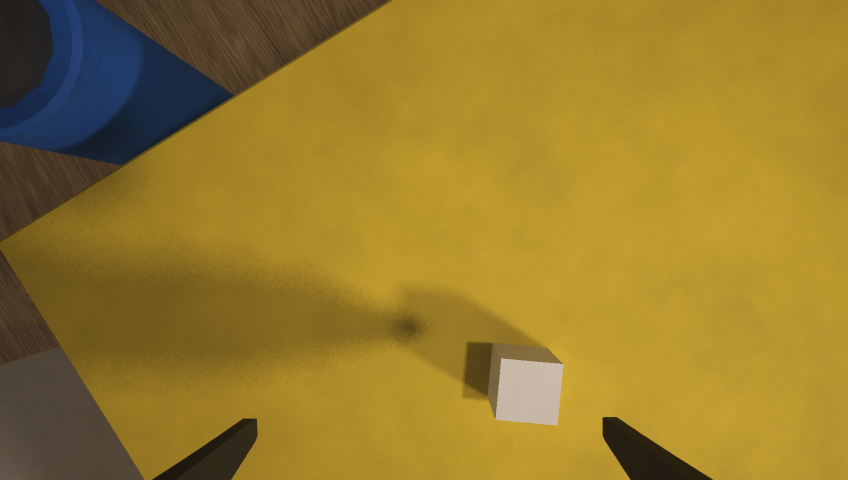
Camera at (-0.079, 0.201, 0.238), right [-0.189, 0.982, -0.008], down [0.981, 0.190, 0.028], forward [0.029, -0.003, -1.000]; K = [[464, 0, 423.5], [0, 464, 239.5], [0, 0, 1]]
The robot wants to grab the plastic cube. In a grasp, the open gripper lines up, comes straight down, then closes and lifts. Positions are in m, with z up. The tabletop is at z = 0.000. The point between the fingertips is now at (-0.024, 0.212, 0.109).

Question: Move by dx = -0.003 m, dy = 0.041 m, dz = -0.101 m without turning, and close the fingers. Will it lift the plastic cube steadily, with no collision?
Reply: Yes

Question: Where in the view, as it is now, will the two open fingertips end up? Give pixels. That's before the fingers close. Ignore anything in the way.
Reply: (414, 349) and (608, 348)

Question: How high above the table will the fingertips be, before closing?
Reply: 0.008 m

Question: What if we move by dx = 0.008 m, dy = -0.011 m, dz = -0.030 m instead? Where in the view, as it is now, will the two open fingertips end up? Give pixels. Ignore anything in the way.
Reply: (252, 406) and (532, 405)

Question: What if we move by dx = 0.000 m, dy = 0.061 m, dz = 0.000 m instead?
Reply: (468, 468) and (815, 467)

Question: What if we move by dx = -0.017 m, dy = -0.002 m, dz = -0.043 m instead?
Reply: (302, 331) and (562, 330)

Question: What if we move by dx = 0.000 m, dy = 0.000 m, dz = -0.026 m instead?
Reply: (285, 394) and (573, 393)

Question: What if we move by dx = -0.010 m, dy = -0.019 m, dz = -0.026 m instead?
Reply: (235, 355) and (523, 354)
